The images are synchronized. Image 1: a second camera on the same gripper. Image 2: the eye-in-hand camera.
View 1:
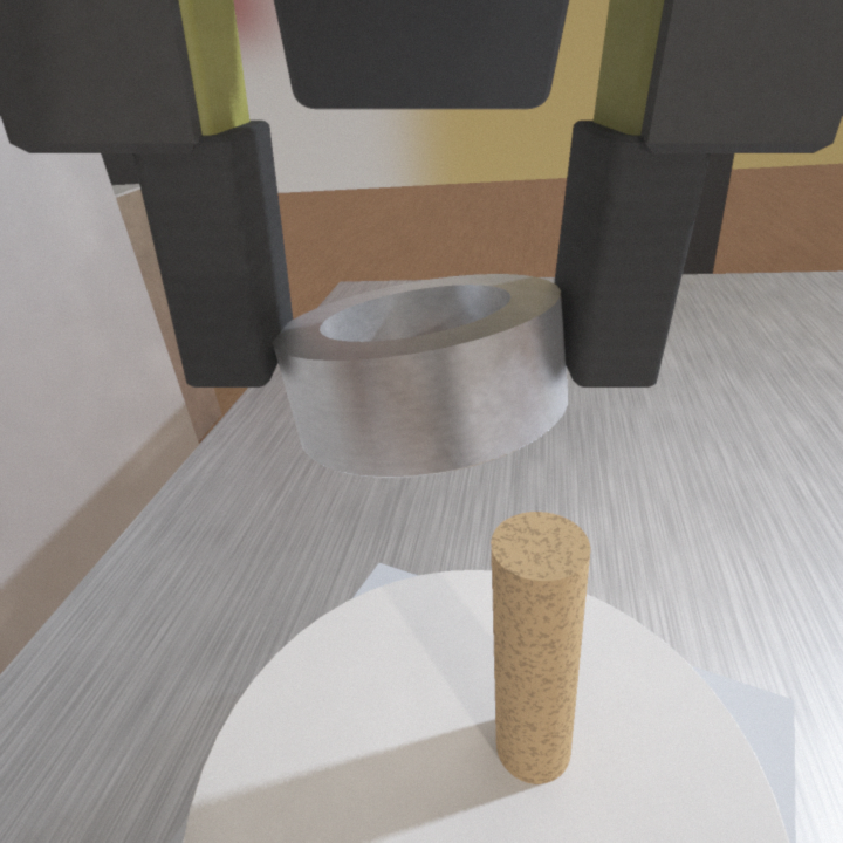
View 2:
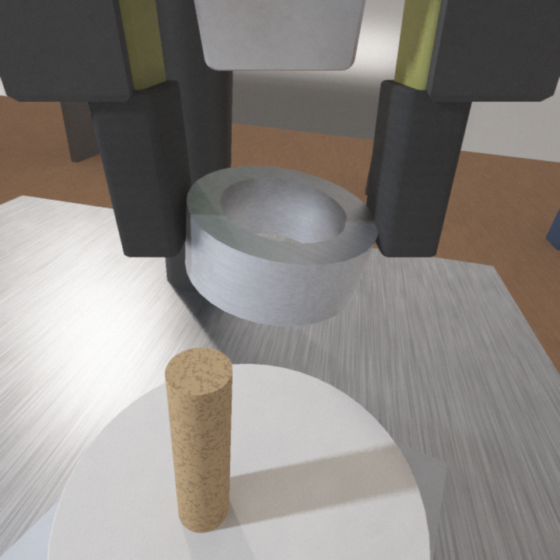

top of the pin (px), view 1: [539, 543]
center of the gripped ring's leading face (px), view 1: [431, 409]
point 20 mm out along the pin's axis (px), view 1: [543, 448]
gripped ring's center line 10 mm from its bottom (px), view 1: [420, 343]
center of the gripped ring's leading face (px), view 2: [273, 265]
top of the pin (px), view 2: [199, 369]
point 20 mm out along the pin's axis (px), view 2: [197, 305]
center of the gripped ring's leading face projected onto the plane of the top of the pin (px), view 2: [264, 365]
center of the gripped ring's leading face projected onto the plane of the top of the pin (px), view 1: [444, 561]
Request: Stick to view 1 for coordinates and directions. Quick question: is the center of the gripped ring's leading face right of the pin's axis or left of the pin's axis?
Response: left
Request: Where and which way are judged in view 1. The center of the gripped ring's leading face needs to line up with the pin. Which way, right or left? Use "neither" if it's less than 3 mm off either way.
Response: right
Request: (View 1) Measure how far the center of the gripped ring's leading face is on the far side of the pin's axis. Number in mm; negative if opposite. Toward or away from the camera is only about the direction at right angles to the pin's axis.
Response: -4
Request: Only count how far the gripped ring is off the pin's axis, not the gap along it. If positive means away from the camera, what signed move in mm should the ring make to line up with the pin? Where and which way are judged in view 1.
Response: +4 mm
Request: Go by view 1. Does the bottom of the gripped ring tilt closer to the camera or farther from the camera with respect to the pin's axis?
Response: closer
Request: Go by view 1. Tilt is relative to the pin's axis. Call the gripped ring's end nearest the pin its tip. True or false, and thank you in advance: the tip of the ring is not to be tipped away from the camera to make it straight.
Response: False
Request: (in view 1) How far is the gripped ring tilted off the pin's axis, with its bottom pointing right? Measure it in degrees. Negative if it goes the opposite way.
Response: 6
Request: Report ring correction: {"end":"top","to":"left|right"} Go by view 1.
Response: {"end":"top","to":"right"}
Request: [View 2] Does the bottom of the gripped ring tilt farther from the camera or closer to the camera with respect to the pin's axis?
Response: farther
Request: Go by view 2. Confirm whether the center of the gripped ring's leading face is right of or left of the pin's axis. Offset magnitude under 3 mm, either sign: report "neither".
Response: right
